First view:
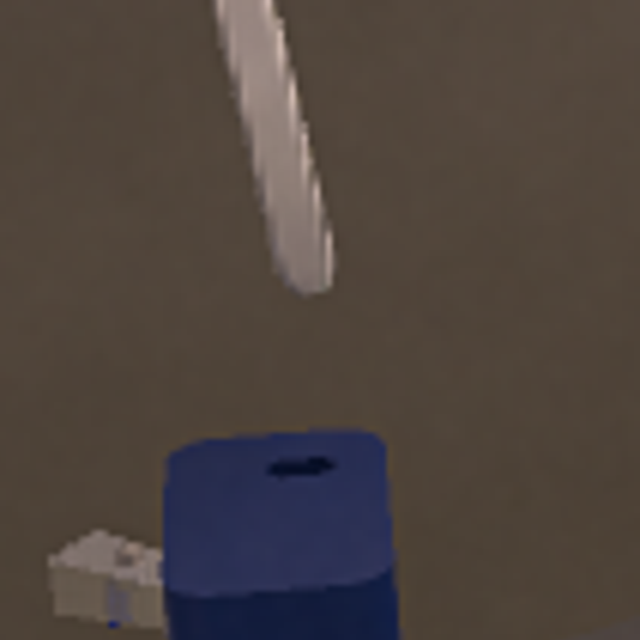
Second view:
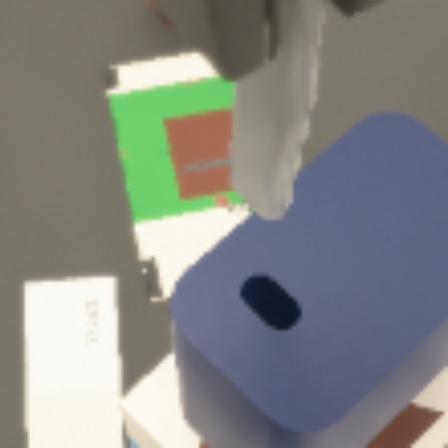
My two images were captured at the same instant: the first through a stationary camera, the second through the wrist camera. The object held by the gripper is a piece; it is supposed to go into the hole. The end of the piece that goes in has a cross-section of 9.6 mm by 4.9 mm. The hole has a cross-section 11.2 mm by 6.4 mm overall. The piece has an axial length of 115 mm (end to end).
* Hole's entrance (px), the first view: (300, 467)
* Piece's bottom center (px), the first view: (312, 291)
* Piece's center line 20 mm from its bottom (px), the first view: (283, 169)
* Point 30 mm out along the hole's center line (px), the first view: (285, 292)
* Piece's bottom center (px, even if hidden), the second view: (258, 199)
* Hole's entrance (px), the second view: (270, 302)
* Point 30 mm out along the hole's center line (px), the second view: (279, 217)
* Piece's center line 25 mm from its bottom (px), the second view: (266, 140)
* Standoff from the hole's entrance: 30 mm
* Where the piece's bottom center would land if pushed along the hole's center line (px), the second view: (252, 285)
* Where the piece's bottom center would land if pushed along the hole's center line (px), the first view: (327, 465)

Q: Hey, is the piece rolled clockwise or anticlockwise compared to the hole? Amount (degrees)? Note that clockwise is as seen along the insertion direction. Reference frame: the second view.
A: 1 degree clockwise

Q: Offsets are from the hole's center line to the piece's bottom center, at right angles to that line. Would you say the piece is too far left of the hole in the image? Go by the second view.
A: Yes

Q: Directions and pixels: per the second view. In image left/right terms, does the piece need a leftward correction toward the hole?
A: No

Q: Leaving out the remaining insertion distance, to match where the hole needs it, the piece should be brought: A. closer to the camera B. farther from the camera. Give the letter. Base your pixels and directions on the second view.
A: A

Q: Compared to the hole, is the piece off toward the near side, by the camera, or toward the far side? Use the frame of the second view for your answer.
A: Toward the far side, 3 mm.

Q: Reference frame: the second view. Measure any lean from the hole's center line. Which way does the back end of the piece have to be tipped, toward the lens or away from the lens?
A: Away from the lens

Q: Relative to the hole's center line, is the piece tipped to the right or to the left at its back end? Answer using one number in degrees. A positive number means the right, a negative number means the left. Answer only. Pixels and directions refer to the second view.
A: 1
